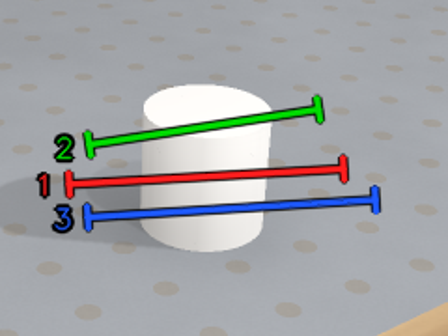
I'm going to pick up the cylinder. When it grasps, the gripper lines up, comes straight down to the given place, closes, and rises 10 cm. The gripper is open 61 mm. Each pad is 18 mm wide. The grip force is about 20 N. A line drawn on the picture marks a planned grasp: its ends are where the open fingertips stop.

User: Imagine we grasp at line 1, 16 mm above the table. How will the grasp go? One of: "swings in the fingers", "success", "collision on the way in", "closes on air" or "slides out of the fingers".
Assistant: success
